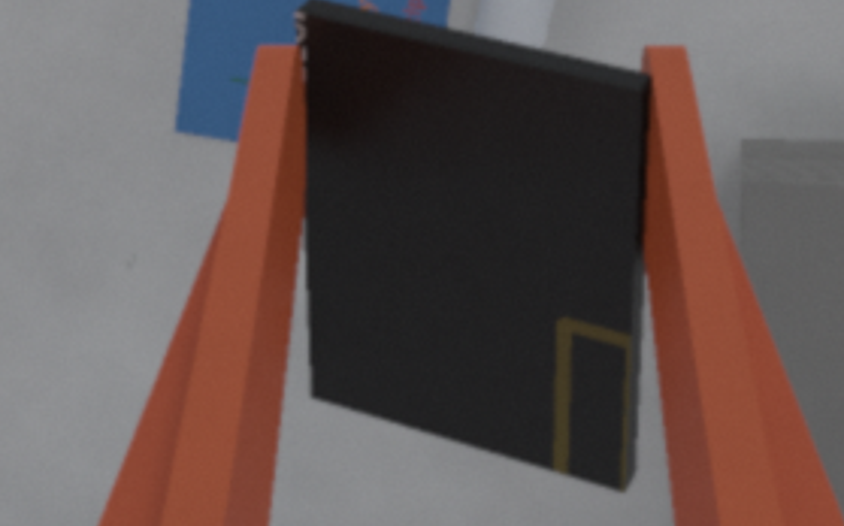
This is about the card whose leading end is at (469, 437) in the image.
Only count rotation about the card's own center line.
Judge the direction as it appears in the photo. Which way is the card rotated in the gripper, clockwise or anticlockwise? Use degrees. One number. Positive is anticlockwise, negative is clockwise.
-25
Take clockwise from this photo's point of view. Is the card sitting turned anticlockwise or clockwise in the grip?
Clockwise
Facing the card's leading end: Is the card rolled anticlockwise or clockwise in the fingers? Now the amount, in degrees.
Anticlockwise, 25°
